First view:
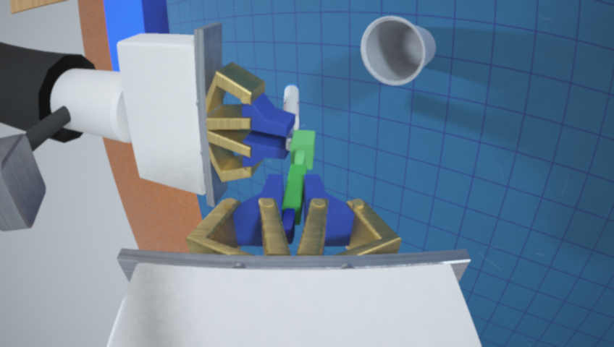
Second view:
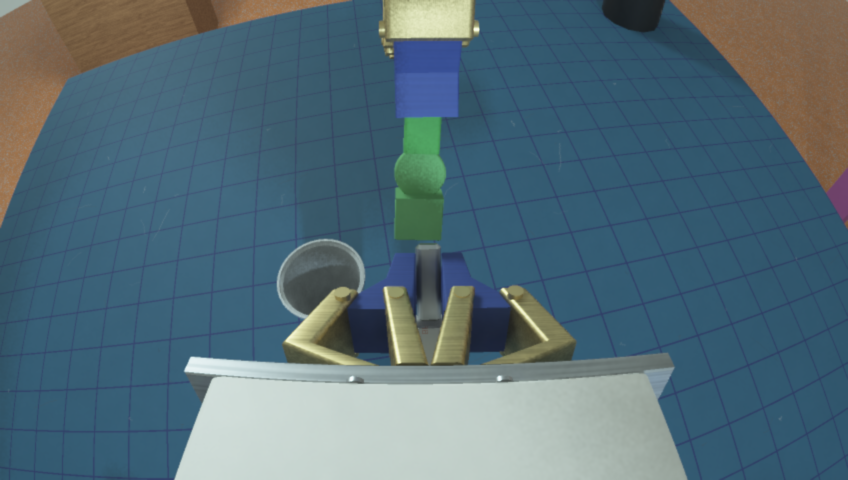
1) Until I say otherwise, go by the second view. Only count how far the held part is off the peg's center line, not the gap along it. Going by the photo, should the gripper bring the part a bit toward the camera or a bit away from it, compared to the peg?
A bit toward the camera, 7.8 mm.
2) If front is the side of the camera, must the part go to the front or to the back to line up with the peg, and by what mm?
To the front, 7.8 mm.
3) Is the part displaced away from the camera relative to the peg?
Yes
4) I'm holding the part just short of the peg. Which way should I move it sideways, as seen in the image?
Right.
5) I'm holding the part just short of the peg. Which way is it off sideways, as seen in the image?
Left.
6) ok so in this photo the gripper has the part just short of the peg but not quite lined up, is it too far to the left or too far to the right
too far to the left
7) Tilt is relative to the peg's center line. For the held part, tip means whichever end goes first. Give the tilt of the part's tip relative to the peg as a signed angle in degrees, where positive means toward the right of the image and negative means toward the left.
-4°
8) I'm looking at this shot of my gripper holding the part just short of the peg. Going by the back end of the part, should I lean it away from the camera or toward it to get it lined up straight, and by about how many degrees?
Away from the camera, 7°
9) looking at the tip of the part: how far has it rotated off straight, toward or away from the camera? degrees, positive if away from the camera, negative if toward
+7°
